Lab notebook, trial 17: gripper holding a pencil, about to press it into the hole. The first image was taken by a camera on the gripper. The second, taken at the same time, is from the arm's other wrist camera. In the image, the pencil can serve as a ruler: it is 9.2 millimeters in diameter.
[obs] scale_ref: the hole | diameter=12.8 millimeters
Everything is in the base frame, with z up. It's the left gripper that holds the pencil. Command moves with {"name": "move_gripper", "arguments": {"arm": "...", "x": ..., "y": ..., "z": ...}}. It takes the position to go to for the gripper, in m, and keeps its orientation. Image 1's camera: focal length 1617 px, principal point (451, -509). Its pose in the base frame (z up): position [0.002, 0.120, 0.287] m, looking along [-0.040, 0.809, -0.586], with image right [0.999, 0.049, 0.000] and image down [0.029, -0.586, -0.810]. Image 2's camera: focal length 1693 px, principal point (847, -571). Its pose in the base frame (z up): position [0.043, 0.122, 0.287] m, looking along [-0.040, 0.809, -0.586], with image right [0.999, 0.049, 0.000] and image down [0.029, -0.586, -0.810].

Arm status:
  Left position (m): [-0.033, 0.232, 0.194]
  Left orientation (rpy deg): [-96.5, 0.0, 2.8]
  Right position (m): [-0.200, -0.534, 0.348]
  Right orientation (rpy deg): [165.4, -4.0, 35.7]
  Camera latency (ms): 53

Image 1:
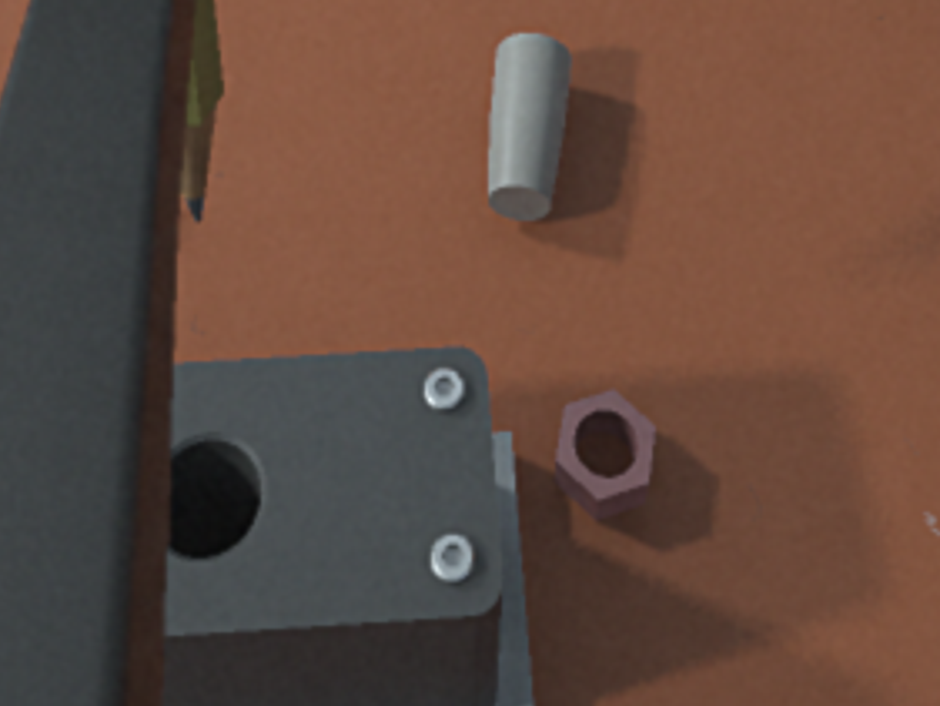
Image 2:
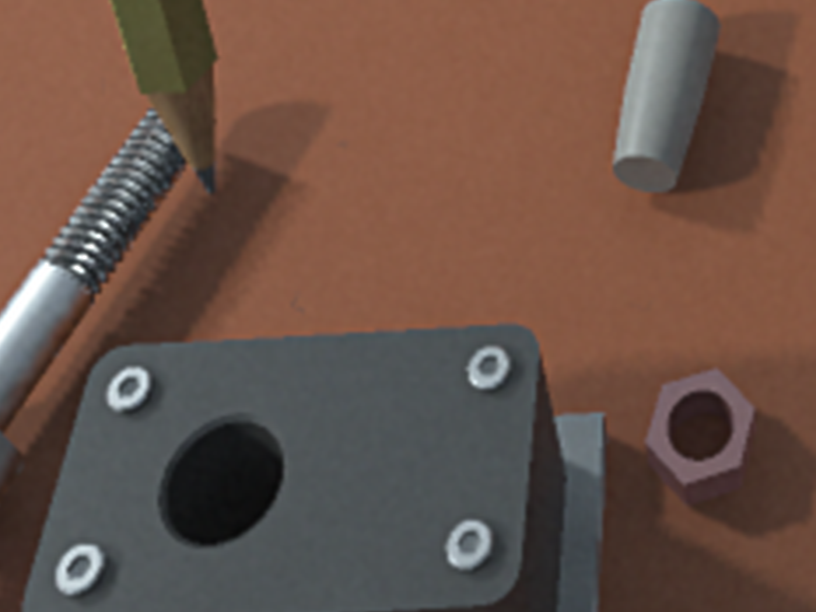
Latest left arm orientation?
[-96.5, 0.0, 2.8]

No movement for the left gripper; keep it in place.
{"name": "move_gripper", "arguments": {"arm": "left", "x": -0.033, "y": 0.232, "z": 0.194}}
